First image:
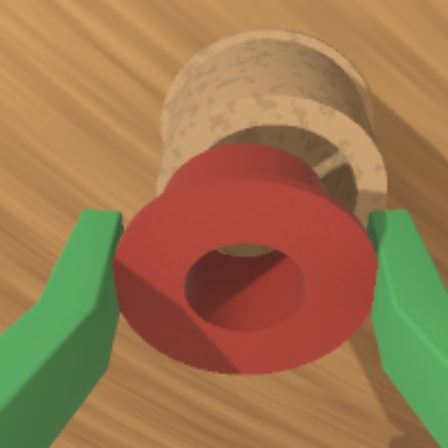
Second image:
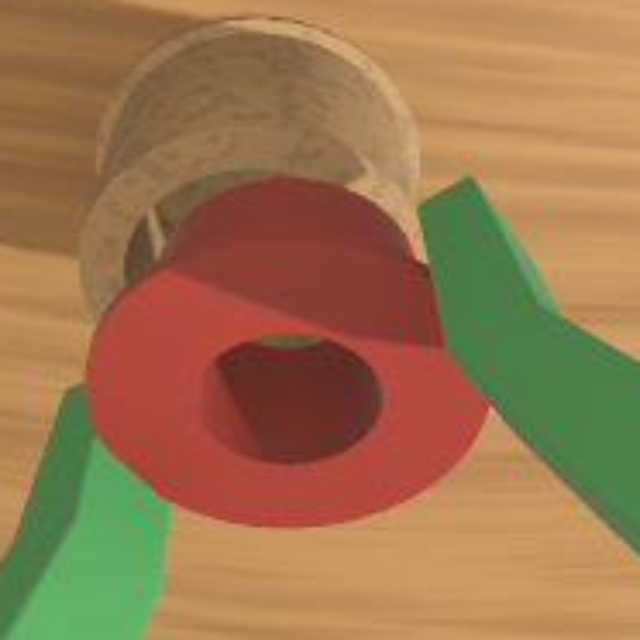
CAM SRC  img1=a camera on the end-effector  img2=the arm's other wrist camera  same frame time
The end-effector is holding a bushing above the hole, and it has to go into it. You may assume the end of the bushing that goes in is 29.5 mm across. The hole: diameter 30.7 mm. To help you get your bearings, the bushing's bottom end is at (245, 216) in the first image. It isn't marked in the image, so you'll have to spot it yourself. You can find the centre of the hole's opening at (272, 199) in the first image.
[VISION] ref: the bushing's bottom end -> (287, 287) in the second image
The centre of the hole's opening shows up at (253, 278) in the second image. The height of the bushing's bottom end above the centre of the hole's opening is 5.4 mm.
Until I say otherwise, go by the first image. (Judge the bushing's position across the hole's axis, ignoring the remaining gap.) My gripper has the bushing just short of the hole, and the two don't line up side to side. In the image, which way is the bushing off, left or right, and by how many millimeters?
Left, 5 mm
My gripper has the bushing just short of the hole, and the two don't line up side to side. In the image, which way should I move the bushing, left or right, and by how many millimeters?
Right, 5 mm
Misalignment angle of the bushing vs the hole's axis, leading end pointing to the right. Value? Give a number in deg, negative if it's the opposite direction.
0.0
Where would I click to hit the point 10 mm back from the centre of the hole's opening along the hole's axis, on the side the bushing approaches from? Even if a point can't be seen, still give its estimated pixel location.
(274, 232)
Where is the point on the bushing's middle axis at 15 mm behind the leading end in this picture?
(245, 272)
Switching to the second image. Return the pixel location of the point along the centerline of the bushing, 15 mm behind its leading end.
(288, 375)
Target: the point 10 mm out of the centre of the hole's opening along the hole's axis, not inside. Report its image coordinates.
(251, 332)
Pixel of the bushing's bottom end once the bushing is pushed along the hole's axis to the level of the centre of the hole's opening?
(287, 260)
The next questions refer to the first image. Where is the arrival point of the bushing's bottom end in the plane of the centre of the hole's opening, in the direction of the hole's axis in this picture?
(245, 199)
